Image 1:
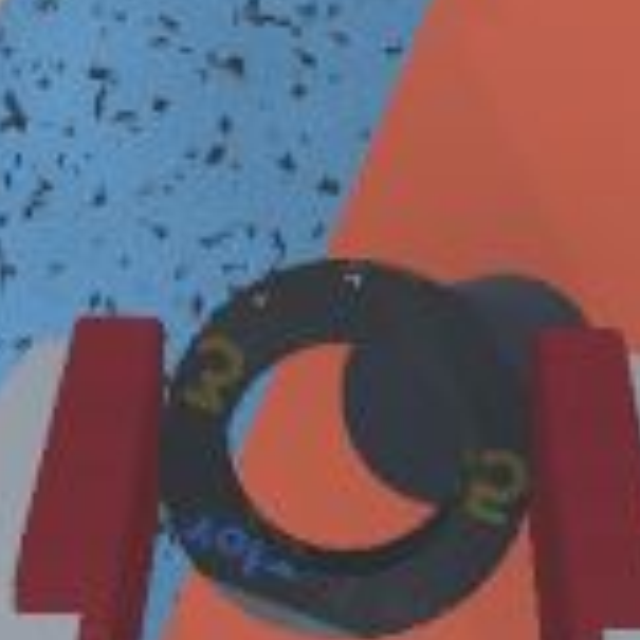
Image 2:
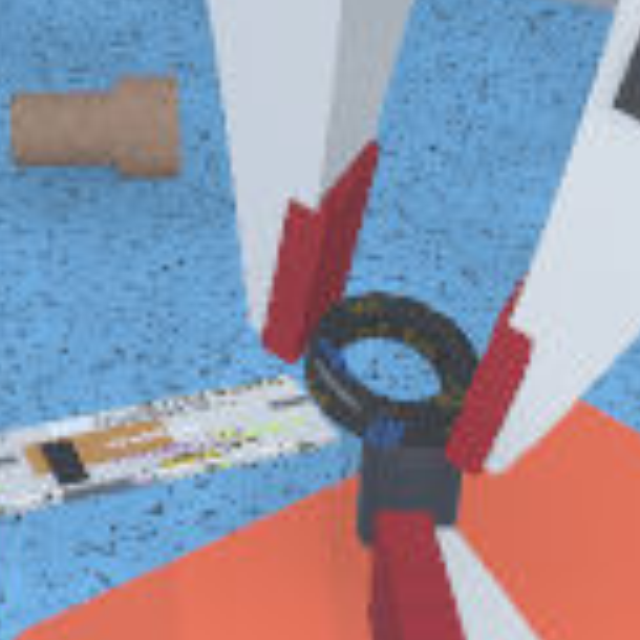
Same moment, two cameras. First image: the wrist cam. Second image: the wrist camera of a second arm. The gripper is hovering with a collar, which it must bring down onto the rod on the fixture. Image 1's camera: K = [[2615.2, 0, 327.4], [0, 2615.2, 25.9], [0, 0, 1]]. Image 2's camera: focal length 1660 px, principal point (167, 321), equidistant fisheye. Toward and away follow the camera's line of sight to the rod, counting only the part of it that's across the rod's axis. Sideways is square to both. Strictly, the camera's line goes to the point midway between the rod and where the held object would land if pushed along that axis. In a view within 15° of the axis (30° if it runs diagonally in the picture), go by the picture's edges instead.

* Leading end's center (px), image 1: (346, 435)
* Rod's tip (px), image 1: (436, 400)
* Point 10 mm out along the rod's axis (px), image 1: (398, 416)
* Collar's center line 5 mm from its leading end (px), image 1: (345, 456)
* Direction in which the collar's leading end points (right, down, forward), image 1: [0.01, -0.15, 0.99]
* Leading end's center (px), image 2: (387, 380)
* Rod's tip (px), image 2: (415, 426)
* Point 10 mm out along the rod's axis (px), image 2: (419, 372)
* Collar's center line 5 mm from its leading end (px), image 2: (395, 360)
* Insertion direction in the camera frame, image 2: [0.01, 0.86, 0.50]
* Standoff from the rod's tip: 8.2 mm
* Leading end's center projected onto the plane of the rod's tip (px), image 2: (384, 424)
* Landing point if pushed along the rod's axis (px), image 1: (379, 422)

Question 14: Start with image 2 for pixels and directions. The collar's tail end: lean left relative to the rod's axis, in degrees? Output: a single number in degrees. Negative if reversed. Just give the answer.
-13

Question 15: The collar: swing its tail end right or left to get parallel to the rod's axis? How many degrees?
Left, 13 degrees

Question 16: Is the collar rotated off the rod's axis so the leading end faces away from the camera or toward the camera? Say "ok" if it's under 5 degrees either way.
Away

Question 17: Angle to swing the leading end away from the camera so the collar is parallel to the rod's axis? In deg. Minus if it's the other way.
-16

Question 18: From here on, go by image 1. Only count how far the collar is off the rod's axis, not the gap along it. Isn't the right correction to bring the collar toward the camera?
Yes
